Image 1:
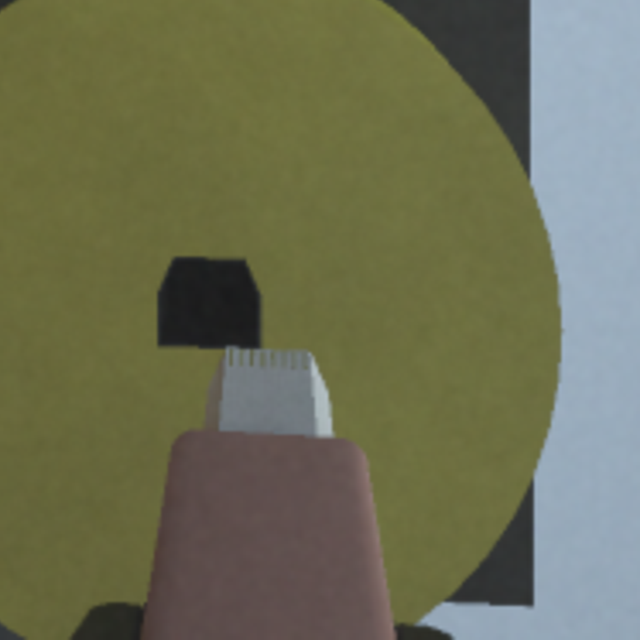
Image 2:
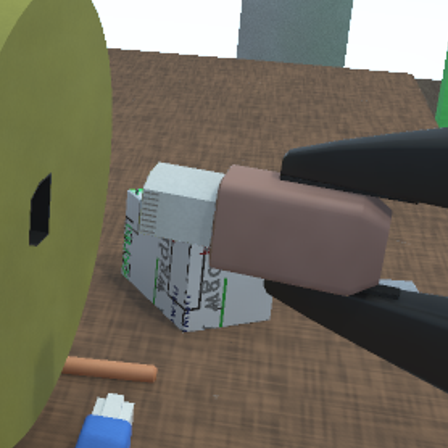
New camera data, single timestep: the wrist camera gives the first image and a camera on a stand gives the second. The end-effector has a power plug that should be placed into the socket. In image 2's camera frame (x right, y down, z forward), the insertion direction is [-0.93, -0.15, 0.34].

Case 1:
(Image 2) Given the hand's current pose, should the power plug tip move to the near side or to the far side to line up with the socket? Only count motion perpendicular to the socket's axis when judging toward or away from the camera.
Far side

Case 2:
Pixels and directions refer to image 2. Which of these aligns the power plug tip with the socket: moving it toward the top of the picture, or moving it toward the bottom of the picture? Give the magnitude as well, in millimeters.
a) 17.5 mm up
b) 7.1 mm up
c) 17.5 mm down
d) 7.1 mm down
d

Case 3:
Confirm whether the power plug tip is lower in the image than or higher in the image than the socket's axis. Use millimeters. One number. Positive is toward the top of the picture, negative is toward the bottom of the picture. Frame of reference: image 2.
+7.1
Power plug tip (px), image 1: [267, 400]
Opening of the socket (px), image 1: [209, 302]
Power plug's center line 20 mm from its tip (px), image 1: [268, 525]
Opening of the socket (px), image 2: [40, 212]
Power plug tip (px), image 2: [147, 201]
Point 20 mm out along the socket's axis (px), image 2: [116, 226]
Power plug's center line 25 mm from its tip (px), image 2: [253, 221]
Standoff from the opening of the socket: 27.9 mm
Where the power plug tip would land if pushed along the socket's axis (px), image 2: [37, 183]
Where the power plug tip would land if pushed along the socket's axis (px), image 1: [263, 285]

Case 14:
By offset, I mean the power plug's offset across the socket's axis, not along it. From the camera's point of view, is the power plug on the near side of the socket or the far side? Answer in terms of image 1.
The near side.

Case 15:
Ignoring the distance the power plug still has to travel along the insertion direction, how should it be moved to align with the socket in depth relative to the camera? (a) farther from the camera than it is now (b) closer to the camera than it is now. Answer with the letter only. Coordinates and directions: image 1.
a
